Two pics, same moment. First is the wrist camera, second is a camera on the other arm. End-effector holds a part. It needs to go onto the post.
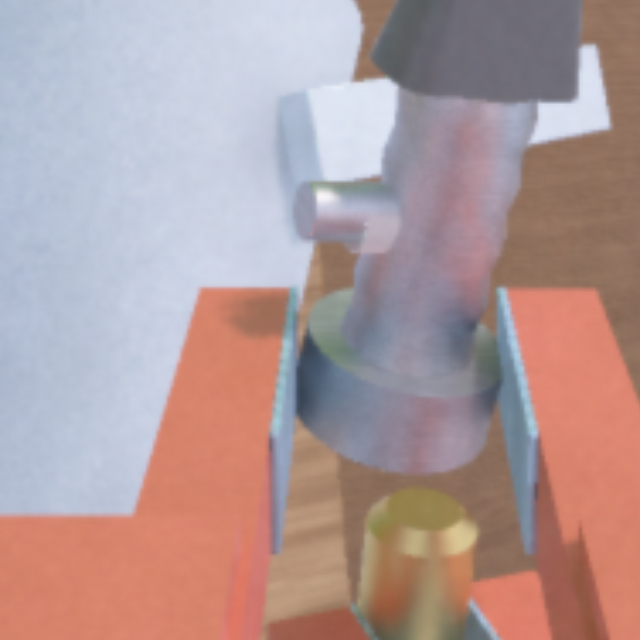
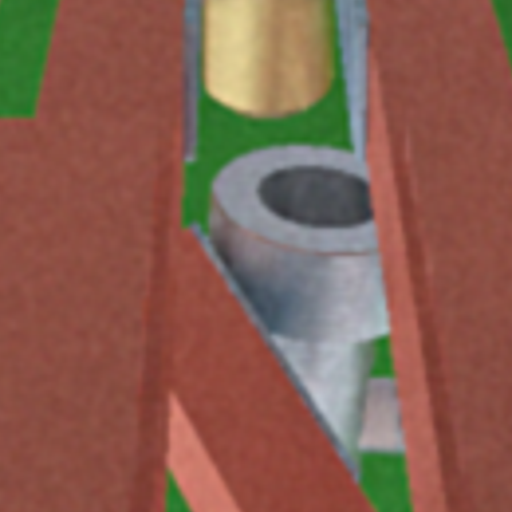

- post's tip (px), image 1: [424, 508]
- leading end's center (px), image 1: [388, 413]
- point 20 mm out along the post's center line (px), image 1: [442, 348]
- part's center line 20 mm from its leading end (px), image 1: [429, 254]
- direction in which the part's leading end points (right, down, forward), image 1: [-0.21, 0.92, 0.31]
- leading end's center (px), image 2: [320, 196]
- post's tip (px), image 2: [267, 94]
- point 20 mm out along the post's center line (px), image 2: [266, 265]
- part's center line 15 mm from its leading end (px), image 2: [306, 329]
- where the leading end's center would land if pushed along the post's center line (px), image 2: [321, 90]
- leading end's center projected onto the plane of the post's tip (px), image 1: [377, 512]

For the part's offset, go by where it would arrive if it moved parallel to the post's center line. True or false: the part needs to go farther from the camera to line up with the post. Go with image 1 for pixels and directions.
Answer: True

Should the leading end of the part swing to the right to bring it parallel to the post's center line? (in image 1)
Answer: yes

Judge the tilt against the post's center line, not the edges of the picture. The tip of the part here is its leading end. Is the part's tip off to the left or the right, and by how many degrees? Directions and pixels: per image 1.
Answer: The left, 7°

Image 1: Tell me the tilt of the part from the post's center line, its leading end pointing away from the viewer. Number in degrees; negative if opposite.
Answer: 3

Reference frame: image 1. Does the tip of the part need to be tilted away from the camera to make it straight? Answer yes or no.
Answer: no

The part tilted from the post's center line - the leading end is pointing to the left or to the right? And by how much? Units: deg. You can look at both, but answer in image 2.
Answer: 5° right

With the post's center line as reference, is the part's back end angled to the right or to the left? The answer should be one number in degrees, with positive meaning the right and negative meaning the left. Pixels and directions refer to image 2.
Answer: -5
